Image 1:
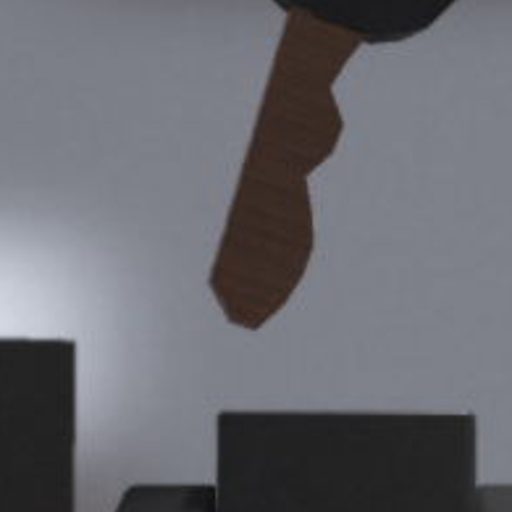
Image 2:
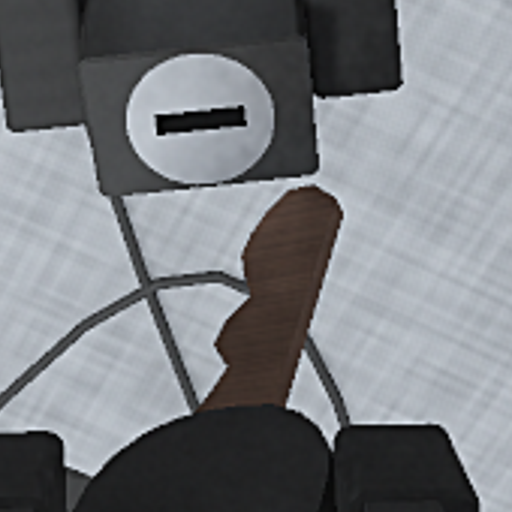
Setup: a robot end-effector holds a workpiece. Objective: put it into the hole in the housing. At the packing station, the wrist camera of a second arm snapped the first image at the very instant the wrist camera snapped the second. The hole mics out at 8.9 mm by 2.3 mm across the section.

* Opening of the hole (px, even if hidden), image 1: [346, 415]
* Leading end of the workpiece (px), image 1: [244, 325]
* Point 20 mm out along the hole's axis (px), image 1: [346, 195]
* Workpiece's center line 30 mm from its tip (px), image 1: [328, 31]
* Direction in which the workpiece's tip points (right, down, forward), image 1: [-0.26, 0.95, -0.19]
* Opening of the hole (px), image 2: [200, 120]
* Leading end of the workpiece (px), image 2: [305, 194]
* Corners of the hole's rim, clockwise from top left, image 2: [153, 115], [244, 105], [246, 125], [157, 135]
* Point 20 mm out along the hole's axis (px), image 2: [200, 228]
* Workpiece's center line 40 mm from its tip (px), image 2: [204, 502]
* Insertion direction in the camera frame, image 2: [0.01, -0.58, 0.82]
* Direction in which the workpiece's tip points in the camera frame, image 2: [0.25, -0.67, 0.69]
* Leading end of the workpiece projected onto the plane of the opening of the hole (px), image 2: [301, 148]
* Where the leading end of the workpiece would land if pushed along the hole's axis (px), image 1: [243, 418]
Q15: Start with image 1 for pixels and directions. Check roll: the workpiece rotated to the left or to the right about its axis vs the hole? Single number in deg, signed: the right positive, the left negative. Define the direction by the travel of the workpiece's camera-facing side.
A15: 16.6
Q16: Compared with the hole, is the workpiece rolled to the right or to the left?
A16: Right
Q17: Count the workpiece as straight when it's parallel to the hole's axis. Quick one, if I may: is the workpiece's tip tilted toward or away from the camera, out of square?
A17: Toward
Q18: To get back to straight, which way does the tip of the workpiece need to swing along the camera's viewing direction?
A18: Away from the camera
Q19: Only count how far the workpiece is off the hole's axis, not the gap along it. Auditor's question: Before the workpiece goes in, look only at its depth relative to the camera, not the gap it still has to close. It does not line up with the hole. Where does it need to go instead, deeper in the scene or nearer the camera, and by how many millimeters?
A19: Nearer the camera, 4.7 mm
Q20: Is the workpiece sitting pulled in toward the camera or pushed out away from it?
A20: Pushed out away from the camera, 4.7 mm.
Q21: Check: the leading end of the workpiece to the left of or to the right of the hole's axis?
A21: Left
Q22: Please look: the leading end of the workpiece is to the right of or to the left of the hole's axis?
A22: Left
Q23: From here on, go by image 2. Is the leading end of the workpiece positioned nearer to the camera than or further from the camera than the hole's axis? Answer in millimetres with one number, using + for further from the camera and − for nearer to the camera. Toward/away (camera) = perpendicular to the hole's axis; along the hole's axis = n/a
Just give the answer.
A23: 3.8
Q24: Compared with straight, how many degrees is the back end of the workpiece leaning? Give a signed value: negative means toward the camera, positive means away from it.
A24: +7.8°
